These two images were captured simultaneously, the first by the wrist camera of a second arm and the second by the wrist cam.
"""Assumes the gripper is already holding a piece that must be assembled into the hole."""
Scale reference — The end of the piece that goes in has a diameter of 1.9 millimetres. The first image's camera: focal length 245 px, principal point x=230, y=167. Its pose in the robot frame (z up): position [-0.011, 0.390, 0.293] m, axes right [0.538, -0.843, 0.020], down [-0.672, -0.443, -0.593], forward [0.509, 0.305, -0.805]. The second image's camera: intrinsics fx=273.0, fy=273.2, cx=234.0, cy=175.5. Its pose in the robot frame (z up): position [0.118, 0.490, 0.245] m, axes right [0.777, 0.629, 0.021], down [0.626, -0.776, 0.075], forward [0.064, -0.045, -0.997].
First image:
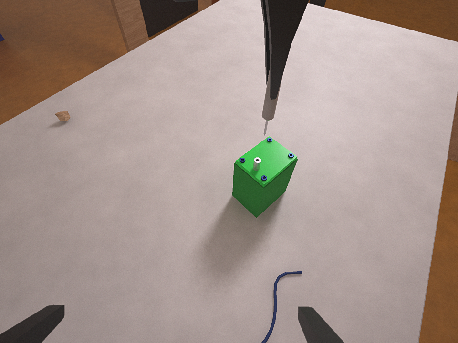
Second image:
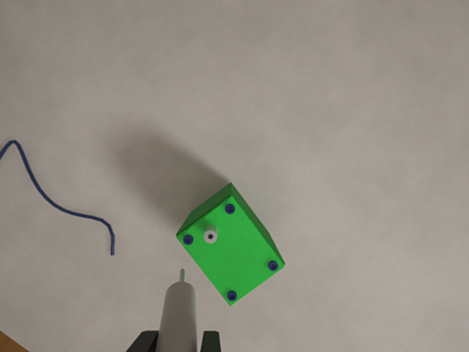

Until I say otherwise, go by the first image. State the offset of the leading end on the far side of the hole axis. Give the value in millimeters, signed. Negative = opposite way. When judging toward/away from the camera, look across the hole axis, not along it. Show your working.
The first image: leading end at x=264, y=136, hole at x=257, y=160
The second image: leading end at x=182, y=268, hole at x=210, y=236
Let g be the gap along the axis, d the offset away from the first image's camera, and s the offset to the right in the first image
s ≈ 2.0 mm
In the first image it looks 21.8 mm out along the axis: 0.62 g + 0.78 d = 21.8
In the second image it looks -8.2 mm across the axis (right is positive): 0.99 d - 0.1 s = -8.2
Solving: g = 45.3 mm, d = -8.1 mm
=> -8.1

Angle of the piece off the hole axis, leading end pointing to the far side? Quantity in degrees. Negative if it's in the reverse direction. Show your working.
Leading end at x=264, y=136
30 mm back along its center line: x=269, y=106
If it were straight, that would be at x=269, y=109
The difference has a component of 3.5 px to the far side
At about 0.83 px/mm, that's 3.5 / 0.83 = 4.2 mm
Its rear end leans asin(4.2 / 30) = 8° that way, so its leading end points to the near side
=> -8

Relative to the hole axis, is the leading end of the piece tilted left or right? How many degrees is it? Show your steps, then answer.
Leading end at x=264, y=136
30 mm back along its center line: x=269, y=106
If it were straight, that would be at x=269, y=109
The difference has a component of 0.0 px left
At about 1.29 px/mm, that's 0.0 / 1.29 = 0.0 mm
Its rear end leans asin(0.0 / 30) = 0° that way
=> 0 deg

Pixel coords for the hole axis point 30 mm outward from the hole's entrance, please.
x=261, y=140

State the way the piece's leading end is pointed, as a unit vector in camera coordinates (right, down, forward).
[-0.05, 0.70, 0.72]

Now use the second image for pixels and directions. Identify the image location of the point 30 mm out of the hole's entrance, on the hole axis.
x=206, y=256

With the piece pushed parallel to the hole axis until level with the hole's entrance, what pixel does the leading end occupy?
x=195, y=235

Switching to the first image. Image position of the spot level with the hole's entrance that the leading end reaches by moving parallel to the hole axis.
x=258, y=166
